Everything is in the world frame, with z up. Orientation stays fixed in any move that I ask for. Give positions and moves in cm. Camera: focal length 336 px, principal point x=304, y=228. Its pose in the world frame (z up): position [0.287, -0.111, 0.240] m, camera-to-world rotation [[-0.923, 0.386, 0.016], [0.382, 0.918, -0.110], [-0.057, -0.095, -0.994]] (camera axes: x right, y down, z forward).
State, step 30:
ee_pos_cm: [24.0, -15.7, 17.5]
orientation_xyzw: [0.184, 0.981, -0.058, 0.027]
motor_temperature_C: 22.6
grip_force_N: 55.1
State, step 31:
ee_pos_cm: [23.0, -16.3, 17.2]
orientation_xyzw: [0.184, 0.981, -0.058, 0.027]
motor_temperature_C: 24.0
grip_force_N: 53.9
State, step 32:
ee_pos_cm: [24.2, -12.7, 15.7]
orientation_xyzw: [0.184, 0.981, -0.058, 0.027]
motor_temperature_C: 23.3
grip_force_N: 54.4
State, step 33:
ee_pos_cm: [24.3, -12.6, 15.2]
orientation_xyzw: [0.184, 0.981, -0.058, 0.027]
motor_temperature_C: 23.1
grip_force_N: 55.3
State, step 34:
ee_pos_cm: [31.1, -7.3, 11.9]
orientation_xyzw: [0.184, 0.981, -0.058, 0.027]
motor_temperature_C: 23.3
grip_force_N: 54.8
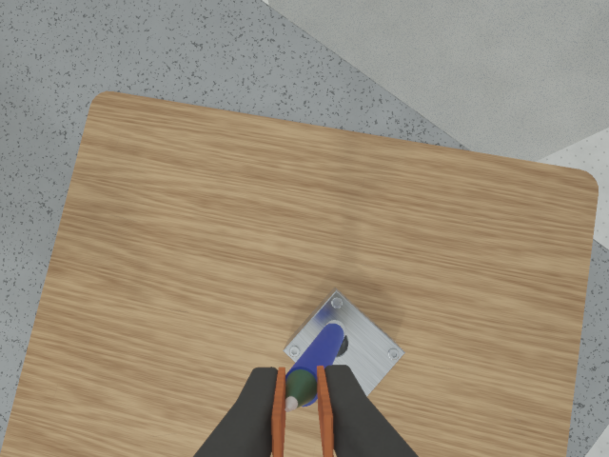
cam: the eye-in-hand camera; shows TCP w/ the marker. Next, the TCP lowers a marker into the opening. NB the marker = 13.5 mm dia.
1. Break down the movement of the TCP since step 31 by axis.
[8.1, 9.0, -5.3]

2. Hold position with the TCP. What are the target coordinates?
[31.1, -7.3, 11.9]

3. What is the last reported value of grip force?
54.8 N

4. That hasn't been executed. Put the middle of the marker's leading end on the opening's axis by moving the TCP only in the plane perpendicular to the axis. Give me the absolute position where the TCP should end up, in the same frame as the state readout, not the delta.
[31.4, -6.6, 11.9]
